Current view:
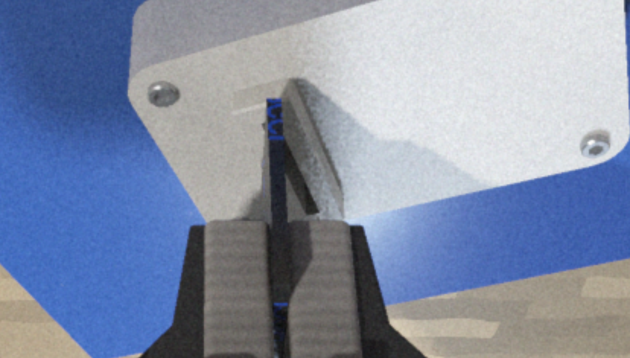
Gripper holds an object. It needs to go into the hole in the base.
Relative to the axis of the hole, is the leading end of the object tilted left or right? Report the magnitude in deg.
0 deg
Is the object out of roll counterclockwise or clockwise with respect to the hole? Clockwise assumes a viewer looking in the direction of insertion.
clockwise
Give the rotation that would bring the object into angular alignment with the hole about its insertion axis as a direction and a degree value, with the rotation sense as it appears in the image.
anticlockwise 21 deg
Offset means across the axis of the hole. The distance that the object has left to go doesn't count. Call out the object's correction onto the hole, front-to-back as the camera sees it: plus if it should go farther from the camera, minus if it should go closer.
+8.5 mm
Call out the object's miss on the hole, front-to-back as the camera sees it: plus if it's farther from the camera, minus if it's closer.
-8.5 mm
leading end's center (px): (270, 153)
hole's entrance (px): (292, 170)
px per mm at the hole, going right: 6.3
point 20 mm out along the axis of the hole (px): (298, 273)
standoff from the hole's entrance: 3.6 mm
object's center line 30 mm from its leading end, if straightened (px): (277, 323)
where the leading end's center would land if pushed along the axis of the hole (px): (269, 136)
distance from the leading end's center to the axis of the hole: 9.1 mm
